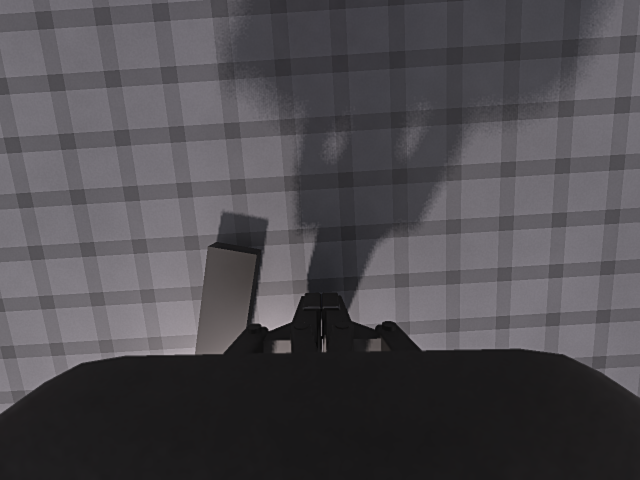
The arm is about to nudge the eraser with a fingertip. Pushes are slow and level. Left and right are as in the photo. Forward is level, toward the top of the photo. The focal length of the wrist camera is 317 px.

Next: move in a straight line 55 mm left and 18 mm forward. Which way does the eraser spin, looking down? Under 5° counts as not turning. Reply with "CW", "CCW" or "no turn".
CCW

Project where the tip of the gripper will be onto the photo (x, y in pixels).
(196, 278)

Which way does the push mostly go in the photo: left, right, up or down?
left
